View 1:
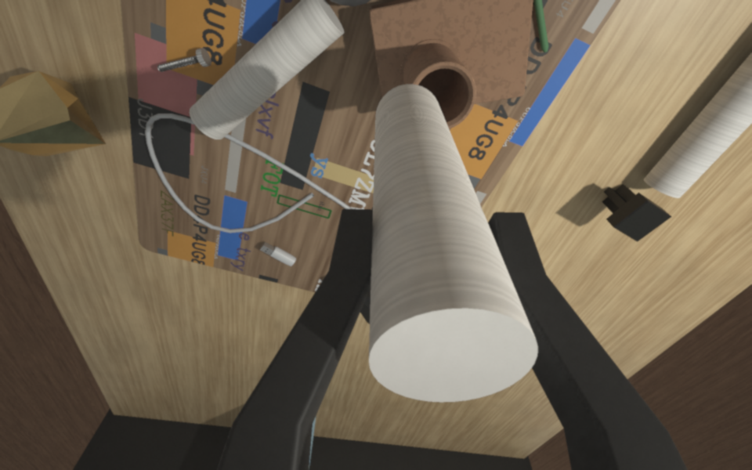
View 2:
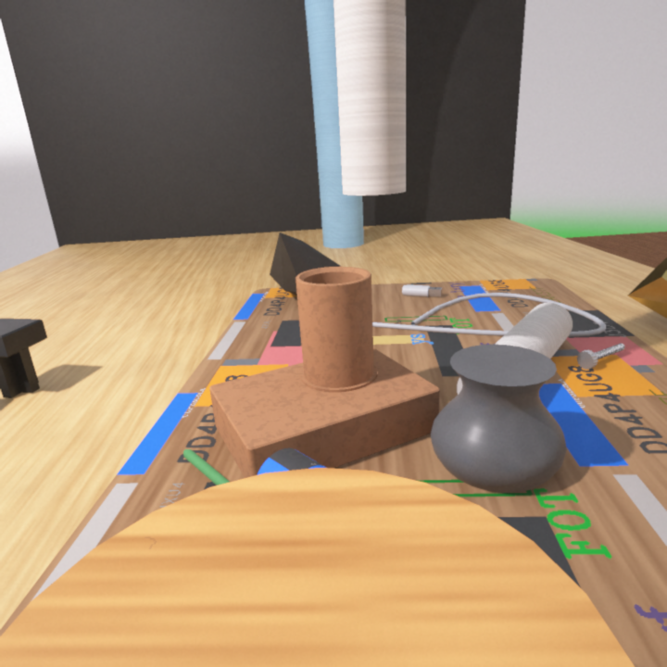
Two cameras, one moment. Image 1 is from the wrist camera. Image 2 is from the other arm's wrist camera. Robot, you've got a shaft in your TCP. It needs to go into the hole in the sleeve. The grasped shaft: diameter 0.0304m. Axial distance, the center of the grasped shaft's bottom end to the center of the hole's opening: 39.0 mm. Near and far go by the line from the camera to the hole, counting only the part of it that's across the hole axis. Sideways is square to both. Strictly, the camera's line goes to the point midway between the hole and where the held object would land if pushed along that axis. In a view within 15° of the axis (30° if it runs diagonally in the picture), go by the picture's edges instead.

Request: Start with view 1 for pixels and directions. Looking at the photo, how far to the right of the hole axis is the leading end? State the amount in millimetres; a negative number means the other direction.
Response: -19

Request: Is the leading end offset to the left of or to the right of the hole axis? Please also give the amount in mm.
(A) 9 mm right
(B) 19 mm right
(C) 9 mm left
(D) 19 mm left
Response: D

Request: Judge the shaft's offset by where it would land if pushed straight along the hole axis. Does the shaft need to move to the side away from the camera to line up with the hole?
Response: Yes

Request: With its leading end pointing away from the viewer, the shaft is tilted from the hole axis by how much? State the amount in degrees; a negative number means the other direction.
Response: 0.0
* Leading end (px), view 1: (407, 117)
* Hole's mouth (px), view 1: (442, 98)
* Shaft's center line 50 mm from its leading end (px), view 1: (416, 167)
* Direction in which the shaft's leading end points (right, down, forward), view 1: [0.01, -0.62, 0.79]
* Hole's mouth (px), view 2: (333, 275)
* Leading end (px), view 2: (374, 191)
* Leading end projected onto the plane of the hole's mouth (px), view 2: (376, 271)
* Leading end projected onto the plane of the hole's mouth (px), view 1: (403, 93)
